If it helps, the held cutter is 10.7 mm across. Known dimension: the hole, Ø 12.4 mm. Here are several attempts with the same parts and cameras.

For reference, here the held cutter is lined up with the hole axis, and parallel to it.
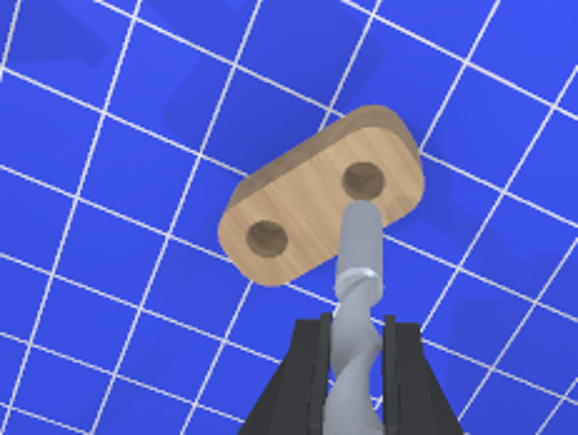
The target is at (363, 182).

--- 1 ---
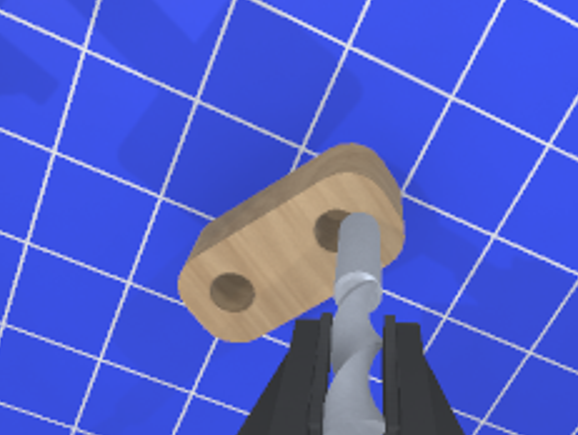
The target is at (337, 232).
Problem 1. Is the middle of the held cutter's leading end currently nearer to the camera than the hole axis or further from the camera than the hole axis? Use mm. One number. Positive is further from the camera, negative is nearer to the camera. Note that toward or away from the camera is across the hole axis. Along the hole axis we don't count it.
-1.5
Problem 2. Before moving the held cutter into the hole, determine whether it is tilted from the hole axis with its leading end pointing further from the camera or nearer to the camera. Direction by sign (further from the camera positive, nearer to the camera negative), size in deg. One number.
3
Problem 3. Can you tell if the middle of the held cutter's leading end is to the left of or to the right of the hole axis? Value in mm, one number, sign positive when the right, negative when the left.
5.8

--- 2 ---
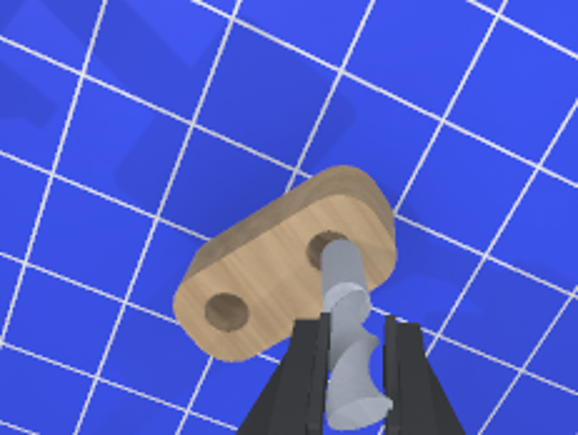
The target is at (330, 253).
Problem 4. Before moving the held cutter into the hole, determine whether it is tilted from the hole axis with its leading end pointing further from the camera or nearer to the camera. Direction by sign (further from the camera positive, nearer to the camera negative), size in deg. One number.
10
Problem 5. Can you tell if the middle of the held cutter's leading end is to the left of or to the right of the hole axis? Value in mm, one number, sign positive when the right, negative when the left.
3.0

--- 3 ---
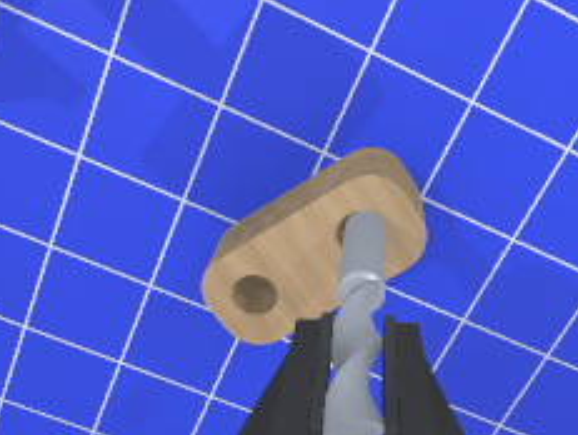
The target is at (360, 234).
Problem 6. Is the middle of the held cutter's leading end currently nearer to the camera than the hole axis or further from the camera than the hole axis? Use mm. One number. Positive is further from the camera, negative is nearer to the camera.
-2.8
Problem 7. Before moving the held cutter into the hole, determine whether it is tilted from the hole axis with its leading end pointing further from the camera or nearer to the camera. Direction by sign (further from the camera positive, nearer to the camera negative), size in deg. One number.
2
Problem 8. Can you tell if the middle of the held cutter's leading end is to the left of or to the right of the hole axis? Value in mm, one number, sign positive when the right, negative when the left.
1.3

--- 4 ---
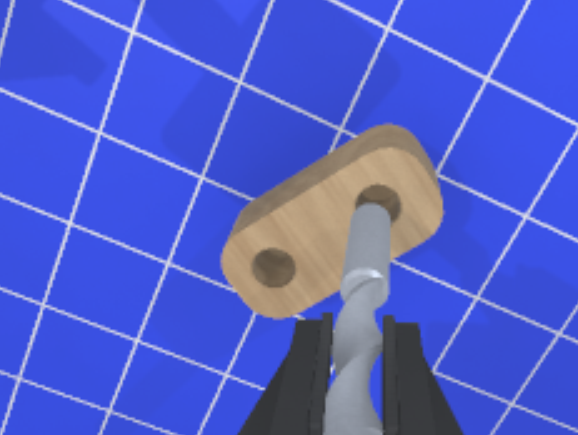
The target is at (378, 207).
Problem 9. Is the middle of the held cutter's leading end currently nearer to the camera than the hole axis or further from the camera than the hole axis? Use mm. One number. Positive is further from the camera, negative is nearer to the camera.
0.6
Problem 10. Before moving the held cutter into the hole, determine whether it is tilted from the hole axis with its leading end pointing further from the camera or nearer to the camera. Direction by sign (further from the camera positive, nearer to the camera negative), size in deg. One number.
-1
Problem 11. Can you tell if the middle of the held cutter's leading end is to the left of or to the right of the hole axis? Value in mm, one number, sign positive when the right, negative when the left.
-1.9

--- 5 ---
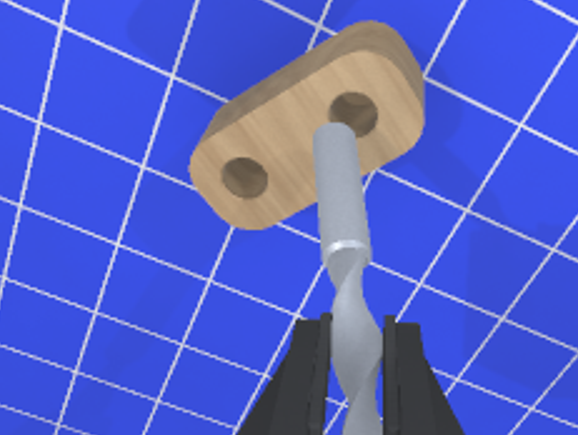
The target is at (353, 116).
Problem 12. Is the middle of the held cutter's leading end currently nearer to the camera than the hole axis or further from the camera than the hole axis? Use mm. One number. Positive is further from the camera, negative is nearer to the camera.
2.3
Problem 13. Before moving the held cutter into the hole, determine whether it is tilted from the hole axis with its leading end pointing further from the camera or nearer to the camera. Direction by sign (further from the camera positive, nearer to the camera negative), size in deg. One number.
-12
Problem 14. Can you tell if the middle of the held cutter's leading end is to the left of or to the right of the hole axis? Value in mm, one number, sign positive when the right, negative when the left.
-3.6

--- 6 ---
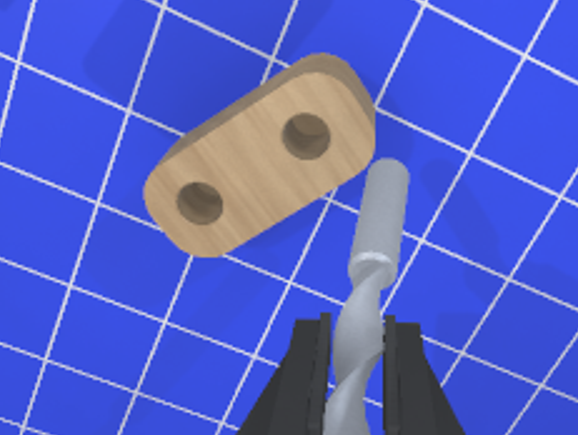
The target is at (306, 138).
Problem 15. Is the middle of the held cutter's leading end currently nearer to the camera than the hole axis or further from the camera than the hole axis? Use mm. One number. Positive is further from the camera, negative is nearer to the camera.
4.4
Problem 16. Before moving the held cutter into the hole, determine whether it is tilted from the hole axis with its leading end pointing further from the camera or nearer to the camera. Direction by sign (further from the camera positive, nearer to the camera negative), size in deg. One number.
-12
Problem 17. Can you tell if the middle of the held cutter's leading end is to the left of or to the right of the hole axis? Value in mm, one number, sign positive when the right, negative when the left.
22.1

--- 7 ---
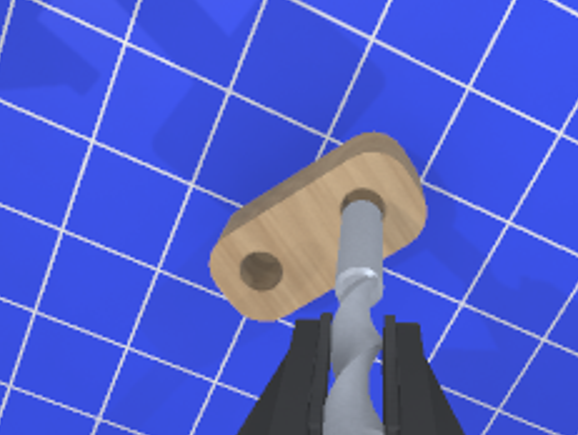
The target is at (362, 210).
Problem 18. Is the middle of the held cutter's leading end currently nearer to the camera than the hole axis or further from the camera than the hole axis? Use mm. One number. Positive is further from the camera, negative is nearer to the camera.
-2.4
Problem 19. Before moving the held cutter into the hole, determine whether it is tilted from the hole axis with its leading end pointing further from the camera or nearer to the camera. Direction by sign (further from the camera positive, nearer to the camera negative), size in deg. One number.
-4
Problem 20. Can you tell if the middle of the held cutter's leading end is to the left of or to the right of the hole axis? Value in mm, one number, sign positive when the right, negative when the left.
-0.2
